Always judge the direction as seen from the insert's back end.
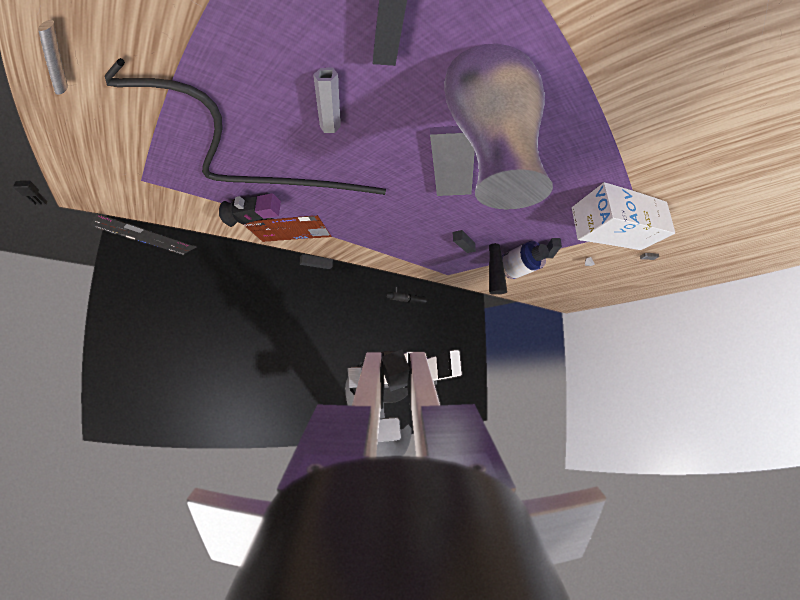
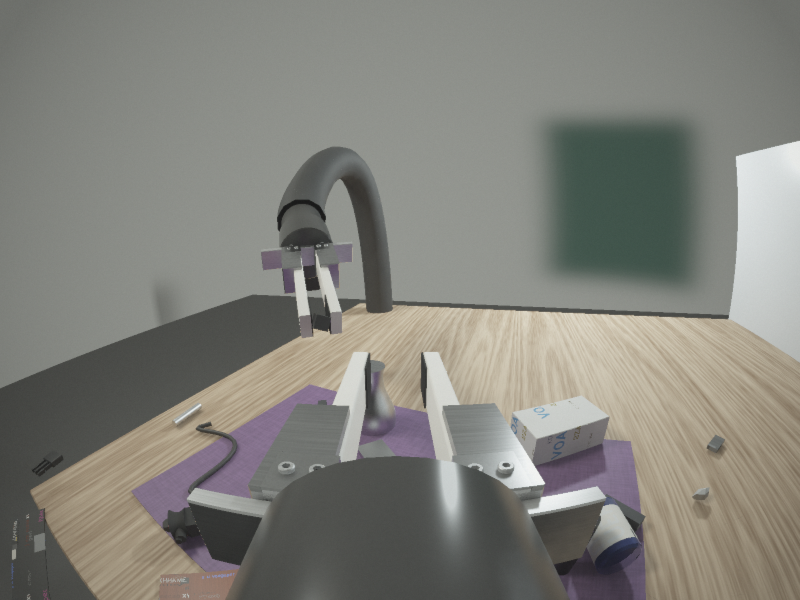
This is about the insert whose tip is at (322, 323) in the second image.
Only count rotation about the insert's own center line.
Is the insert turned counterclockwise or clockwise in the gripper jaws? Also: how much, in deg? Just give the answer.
Counterclockwise, 20°
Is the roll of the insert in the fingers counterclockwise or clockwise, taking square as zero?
Counterclockwise
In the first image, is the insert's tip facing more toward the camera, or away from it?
Away
